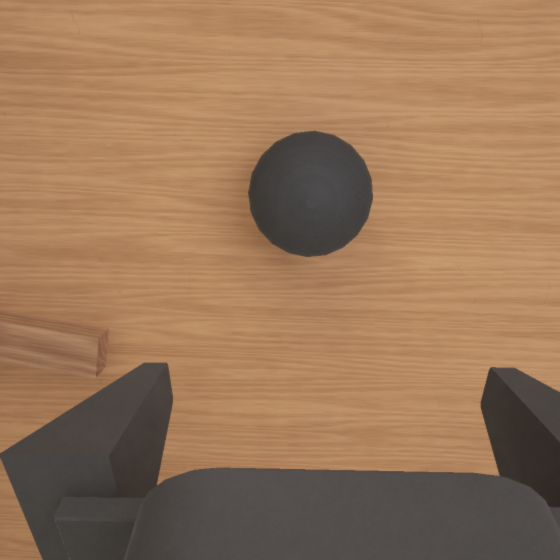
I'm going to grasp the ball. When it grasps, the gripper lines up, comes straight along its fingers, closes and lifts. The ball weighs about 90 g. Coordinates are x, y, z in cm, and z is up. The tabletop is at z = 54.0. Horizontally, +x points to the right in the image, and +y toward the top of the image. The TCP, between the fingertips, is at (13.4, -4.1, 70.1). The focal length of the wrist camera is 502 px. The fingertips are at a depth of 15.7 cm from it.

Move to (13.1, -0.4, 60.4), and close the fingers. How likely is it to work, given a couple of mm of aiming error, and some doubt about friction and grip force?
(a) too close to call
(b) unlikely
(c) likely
b
